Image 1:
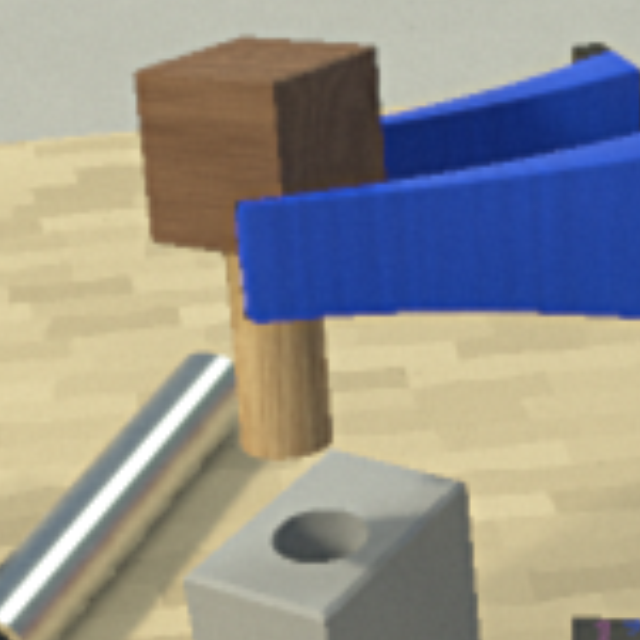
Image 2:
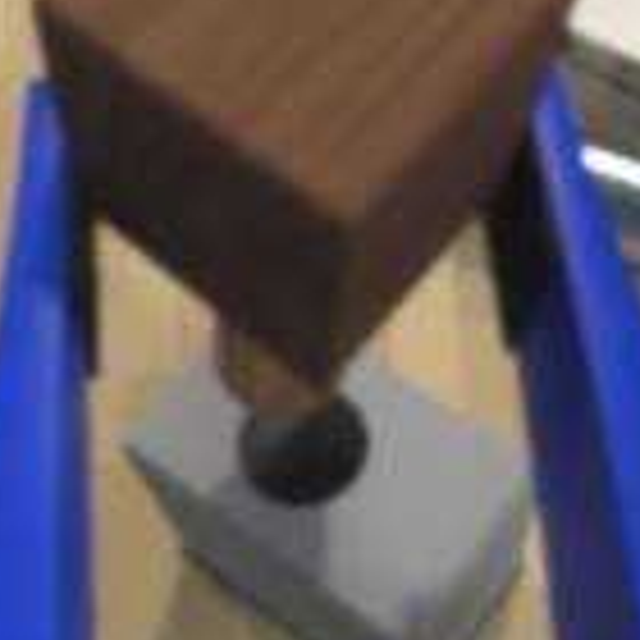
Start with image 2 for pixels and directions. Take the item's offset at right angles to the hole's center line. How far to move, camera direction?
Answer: 3 mm toward the camera.
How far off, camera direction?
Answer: 3 mm too far from the camera.
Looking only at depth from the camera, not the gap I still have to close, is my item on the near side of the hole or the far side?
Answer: It's on the far side.
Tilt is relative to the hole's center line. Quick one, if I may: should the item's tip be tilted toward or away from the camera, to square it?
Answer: Toward
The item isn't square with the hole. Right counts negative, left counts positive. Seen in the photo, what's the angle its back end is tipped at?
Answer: -8.1°
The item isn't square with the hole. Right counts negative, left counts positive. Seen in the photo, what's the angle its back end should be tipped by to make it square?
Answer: 8.1°
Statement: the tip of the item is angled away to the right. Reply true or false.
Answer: false
